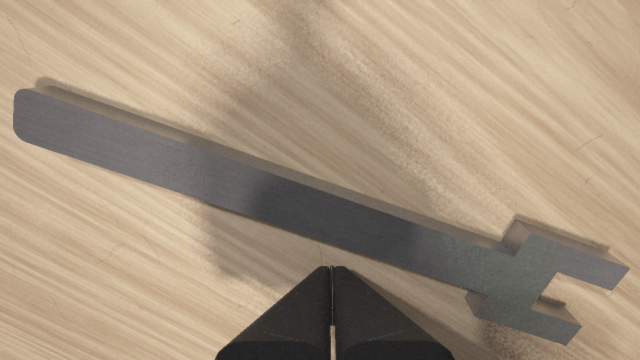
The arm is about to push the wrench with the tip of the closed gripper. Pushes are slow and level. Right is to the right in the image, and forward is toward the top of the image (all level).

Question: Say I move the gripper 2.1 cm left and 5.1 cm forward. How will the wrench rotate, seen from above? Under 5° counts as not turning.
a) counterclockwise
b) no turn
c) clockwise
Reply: c
